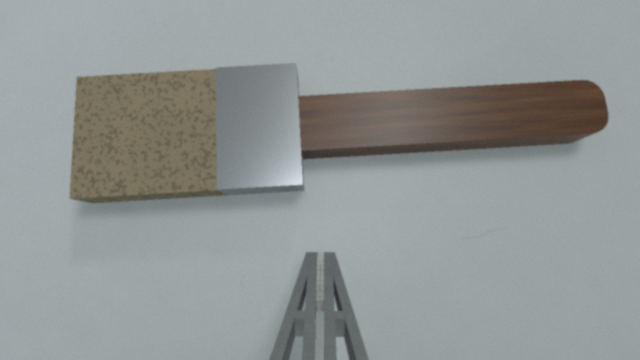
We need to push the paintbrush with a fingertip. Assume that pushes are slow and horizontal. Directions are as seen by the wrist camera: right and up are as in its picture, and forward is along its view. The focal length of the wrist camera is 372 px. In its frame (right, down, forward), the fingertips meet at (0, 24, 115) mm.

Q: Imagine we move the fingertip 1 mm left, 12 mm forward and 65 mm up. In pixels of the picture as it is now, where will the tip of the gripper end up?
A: (316, 60)

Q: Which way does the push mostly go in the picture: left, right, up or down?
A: up

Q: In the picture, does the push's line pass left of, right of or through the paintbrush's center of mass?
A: Right of it

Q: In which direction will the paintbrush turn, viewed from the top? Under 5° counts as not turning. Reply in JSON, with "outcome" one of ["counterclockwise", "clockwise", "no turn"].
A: {"outcome": "counterclockwise"}

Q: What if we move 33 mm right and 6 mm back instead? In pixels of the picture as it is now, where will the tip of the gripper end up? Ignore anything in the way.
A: (433, 262)

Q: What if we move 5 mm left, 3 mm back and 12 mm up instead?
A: (302, 220)

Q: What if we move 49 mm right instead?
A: (478, 257)
